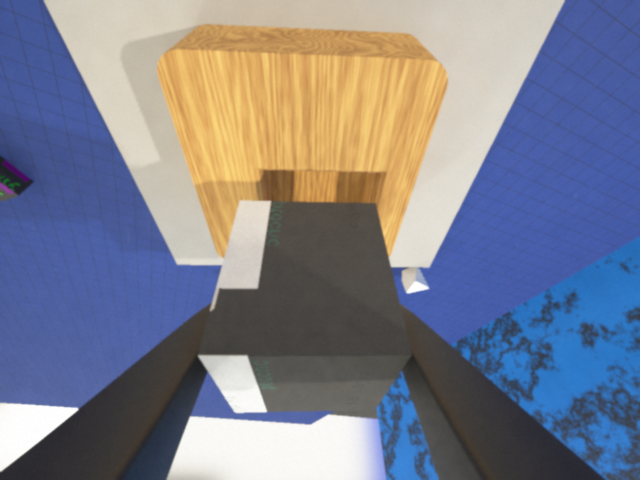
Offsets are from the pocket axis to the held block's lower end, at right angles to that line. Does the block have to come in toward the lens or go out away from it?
out

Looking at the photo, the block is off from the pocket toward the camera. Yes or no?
Yes

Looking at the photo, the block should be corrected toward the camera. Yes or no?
No

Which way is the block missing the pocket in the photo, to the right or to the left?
It's missing it to the left.

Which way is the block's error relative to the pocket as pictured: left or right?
Left
